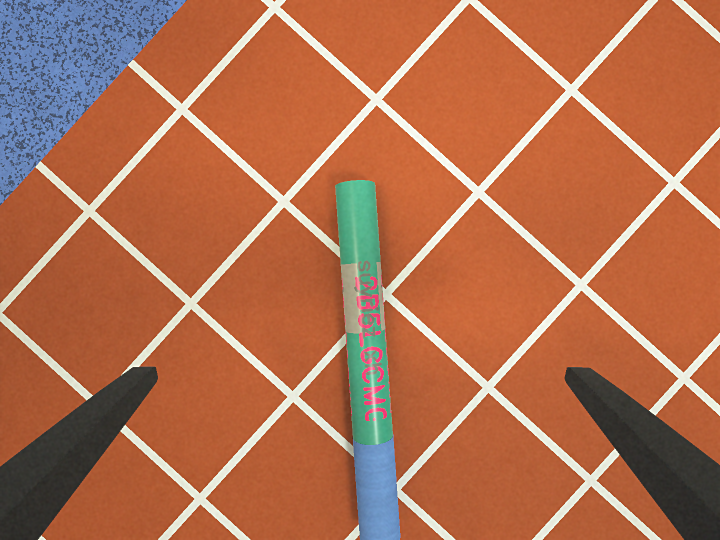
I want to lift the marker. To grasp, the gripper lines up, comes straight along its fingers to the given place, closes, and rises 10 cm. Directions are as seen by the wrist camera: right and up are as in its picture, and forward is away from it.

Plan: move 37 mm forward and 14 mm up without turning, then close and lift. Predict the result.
The fingers miss it, and close on air.

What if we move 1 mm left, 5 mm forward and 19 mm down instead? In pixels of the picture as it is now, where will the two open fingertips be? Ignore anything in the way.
[163, 435] and [551, 435]

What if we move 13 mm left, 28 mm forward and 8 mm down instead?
[161, 373] and [480, 373]

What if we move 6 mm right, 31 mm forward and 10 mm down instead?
[221, 376] and [534, 376]

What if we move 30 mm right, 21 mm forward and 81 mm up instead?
[286, 101] and [624, 101]

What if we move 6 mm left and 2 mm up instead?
[135, 364] and [543, 365]

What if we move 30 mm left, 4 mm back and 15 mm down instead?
[31, 436] and [455, 437]

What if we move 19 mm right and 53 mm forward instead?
[274, 336] and [541, 337]
